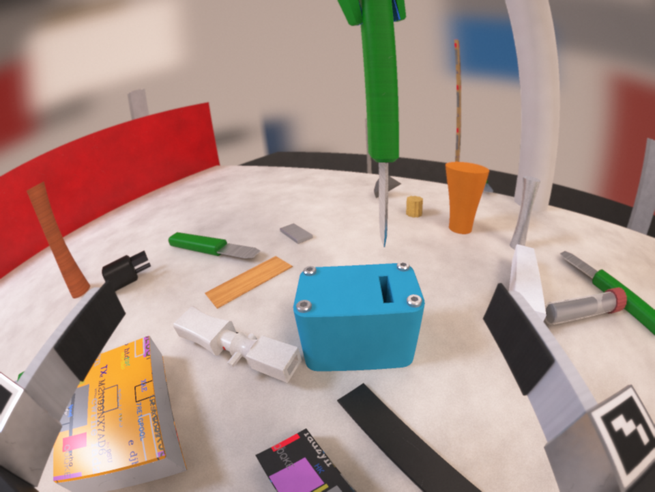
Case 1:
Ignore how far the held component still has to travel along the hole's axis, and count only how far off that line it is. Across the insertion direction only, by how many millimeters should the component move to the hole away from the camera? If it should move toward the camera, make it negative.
-21.1 mm
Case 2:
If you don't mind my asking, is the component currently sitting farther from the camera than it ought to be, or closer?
farther
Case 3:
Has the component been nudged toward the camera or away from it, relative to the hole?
Away from it
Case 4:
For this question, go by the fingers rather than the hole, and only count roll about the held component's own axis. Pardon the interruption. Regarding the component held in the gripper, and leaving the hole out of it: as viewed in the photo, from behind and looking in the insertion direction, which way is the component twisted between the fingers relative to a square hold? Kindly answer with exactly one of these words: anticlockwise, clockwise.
clockwise
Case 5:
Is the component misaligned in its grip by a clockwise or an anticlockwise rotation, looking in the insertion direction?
Clockwise
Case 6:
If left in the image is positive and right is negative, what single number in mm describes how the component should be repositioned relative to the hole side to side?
-2.5 mm
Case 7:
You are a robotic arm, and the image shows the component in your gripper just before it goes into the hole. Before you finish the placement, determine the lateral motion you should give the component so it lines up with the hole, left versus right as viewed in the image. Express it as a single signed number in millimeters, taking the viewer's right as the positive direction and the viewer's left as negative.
+2.5 mm
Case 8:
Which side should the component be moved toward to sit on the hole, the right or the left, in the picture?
right
